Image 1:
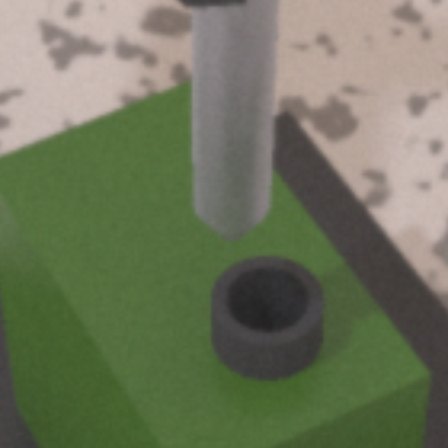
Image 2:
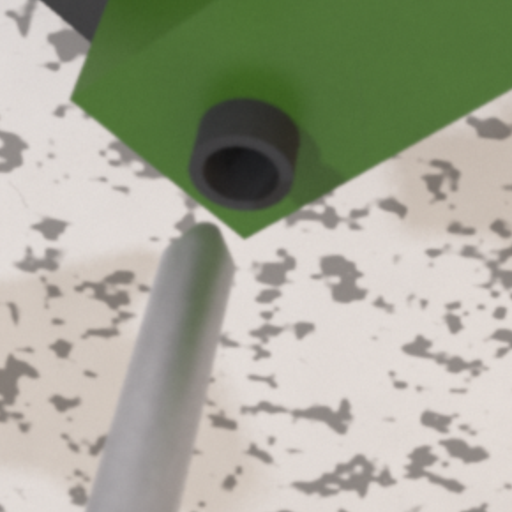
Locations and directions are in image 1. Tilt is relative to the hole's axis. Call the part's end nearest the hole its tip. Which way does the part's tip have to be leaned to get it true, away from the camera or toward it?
Toward
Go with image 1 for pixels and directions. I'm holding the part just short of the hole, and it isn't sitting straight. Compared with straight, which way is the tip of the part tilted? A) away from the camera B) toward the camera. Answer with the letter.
A
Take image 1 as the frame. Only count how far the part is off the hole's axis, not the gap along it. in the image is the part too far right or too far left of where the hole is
too far left
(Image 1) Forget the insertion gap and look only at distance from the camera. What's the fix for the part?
Move it away from the camera.
